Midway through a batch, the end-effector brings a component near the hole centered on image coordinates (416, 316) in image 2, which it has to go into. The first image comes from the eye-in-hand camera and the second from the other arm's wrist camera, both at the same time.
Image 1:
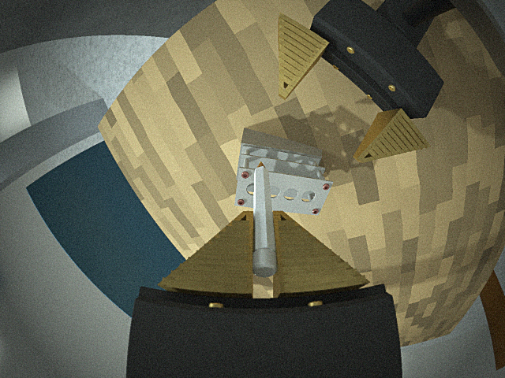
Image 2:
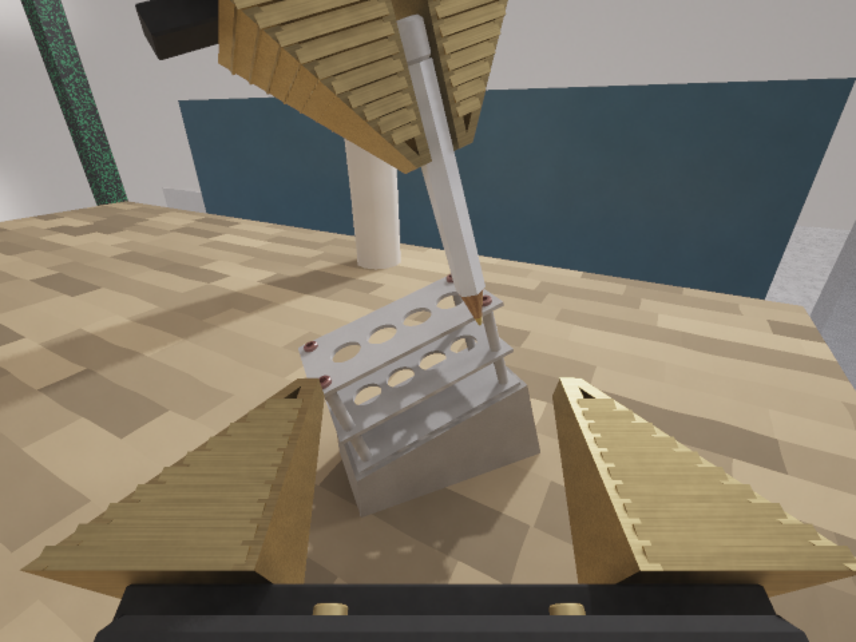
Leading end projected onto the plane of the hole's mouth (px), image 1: (260, 161)
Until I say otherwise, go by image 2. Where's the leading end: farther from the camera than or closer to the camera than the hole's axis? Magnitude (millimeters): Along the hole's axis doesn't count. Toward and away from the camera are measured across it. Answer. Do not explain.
22.2 mm closer
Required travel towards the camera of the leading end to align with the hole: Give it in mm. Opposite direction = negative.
-22.2
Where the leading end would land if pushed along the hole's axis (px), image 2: (480, 328)
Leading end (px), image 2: (479, 324)
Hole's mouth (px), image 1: (272, 192)
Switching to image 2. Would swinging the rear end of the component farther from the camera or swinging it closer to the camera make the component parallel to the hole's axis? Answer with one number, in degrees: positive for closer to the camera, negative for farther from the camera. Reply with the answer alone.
0.0
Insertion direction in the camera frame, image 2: [0.28, 0.79, 0.55]
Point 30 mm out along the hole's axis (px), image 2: (394, 254)
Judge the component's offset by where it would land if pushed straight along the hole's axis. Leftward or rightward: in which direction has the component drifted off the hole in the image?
Rightward
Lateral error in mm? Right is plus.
23.1 mm
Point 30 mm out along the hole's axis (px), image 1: (275, 215)
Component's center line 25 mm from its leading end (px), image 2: (464, 266)
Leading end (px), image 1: (260, 162)
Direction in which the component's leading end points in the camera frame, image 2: [0.28, 0.79, 0.55]
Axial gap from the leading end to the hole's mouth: 1.7 mm
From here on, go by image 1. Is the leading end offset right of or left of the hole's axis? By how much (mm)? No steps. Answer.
7.7 mm left
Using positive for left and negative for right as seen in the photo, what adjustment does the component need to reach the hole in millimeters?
-7.7 mm
